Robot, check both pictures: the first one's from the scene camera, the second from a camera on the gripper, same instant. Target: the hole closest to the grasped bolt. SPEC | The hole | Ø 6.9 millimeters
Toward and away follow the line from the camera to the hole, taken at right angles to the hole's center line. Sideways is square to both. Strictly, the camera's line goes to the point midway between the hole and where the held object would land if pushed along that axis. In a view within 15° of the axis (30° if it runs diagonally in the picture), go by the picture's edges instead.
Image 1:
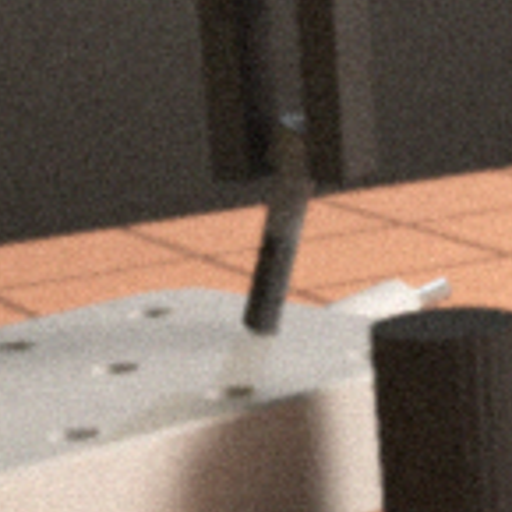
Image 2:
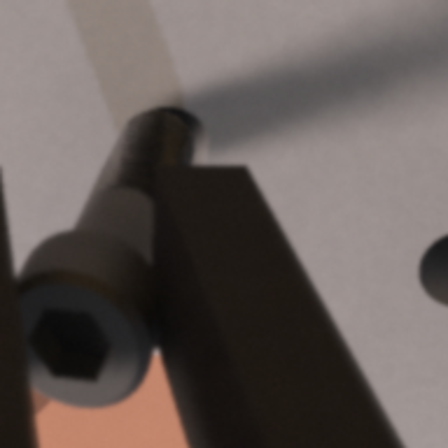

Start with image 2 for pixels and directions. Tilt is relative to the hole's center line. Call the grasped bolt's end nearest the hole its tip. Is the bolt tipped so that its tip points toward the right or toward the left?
Its tip points toward the right.
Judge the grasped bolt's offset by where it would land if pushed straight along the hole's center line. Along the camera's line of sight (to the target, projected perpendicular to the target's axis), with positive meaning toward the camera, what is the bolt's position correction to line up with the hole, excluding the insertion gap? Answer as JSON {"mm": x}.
{"mm": -1.0}
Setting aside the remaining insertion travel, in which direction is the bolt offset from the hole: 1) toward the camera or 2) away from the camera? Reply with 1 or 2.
1
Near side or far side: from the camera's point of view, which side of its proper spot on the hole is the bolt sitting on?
Near side
